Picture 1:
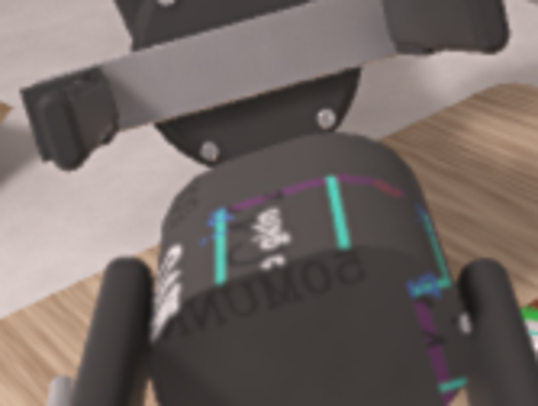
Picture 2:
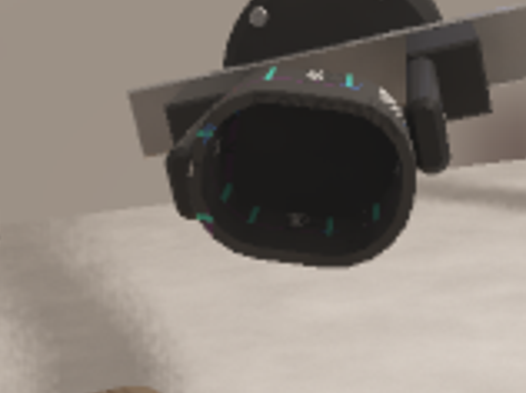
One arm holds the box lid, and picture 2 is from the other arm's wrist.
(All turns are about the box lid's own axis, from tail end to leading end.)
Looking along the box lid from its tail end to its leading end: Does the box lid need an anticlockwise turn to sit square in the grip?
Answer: No

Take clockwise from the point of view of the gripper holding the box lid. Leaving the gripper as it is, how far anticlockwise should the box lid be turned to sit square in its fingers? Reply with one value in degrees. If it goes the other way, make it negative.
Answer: -19

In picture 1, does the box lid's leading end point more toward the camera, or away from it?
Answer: Away

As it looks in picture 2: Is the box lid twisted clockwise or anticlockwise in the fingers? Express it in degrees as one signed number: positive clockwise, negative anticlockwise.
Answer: 19
